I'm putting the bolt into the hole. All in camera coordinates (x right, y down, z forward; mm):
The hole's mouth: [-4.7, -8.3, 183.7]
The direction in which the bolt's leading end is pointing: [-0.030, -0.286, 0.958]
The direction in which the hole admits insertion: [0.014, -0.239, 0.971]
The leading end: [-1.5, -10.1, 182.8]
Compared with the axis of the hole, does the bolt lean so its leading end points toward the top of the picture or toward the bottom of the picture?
up
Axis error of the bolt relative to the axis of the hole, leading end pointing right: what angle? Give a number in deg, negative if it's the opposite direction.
-3
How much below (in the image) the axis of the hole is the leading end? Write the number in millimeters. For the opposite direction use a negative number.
-1.9
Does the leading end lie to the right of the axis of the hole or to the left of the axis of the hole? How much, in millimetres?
3.1 mm right
